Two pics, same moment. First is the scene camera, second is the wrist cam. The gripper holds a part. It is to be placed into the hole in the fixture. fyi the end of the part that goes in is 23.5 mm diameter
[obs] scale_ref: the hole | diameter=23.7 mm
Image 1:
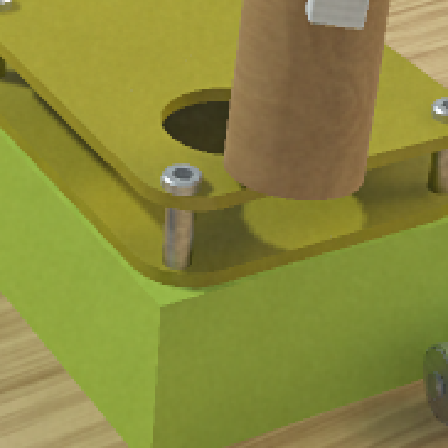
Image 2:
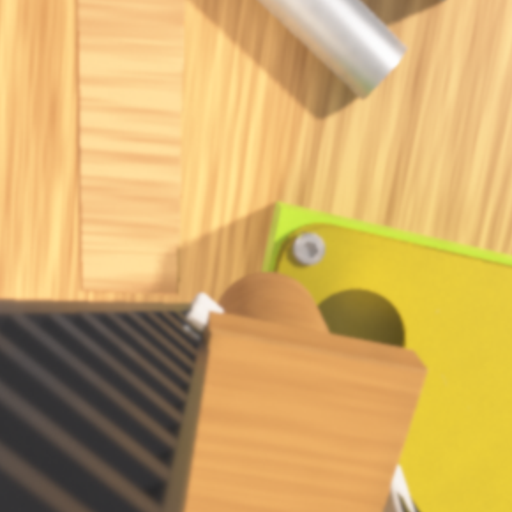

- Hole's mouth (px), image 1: (229, 120)
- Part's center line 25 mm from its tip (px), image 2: (275, 363)
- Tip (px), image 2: (266, 323)
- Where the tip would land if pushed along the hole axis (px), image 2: (266, 322)
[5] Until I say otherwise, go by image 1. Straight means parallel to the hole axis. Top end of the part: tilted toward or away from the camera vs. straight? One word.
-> away
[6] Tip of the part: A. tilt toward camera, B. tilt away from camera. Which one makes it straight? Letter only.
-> B
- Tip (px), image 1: (293, 169)
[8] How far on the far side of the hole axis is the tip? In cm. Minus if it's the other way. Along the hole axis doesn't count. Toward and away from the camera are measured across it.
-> -1.7
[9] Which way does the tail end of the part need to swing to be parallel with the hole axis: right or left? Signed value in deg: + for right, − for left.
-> -2
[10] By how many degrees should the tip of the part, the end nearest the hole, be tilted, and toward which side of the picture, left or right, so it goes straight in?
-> 2° to the right
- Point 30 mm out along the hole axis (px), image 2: (376, 376)
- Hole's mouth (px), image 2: (354, 341)
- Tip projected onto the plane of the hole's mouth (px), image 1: (293, 176)
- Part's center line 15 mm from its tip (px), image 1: (305, 84)
